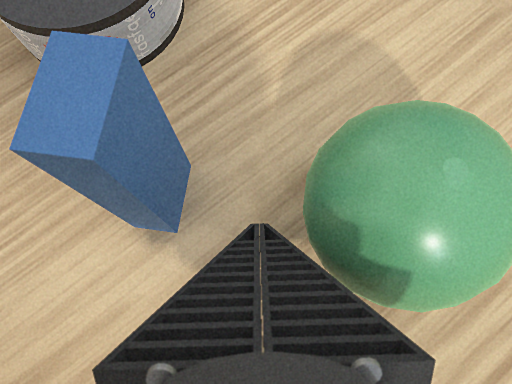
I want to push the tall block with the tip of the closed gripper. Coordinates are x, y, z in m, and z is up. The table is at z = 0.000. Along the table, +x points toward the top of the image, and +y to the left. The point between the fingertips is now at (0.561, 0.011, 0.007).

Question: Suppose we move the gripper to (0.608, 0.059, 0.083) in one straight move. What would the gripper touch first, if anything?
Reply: The tall block

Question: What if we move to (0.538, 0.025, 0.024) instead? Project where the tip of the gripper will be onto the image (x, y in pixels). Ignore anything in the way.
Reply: (217, 295)

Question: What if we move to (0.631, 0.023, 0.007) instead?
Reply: (232, 86)
